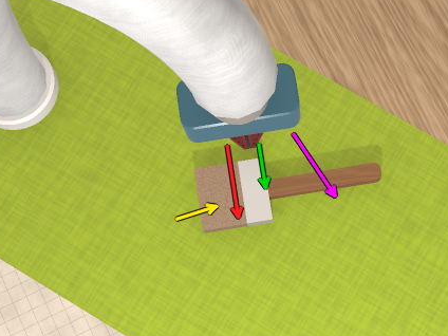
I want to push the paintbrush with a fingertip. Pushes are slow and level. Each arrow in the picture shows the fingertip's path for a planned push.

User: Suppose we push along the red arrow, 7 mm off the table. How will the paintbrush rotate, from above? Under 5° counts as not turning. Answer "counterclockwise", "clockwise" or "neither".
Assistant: counterclockwise

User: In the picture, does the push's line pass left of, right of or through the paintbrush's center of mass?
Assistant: Left of it

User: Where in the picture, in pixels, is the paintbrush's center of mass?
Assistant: [265, 190]

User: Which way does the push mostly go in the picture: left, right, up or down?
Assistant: down
